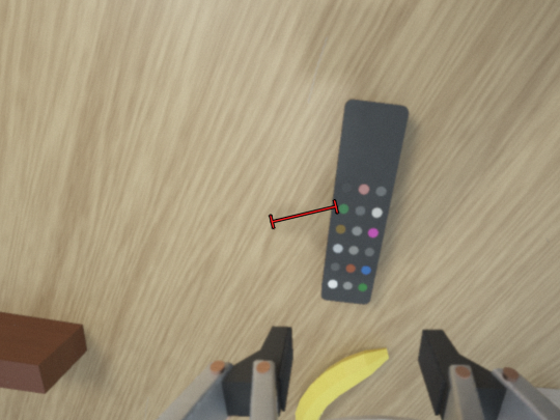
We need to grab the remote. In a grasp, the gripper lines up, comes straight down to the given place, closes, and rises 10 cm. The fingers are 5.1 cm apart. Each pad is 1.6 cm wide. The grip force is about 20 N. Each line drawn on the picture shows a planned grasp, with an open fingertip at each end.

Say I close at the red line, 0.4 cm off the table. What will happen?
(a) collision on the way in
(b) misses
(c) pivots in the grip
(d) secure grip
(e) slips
a
